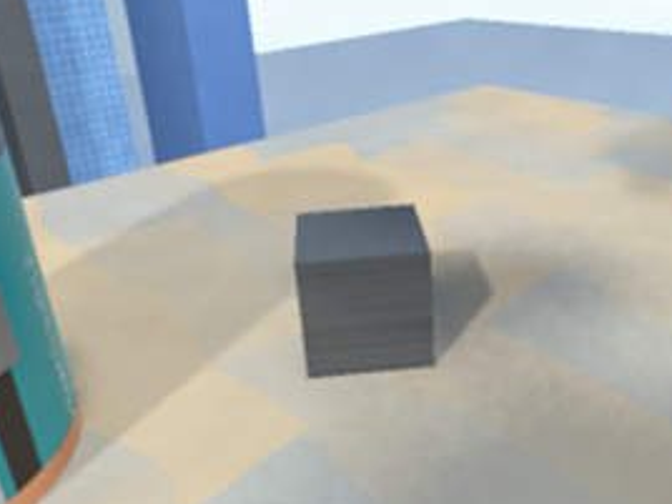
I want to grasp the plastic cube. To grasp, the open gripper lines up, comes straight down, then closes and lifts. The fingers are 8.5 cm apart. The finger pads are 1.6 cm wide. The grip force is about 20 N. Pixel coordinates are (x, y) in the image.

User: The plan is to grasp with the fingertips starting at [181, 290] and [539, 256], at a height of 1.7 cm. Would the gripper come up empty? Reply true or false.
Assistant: false
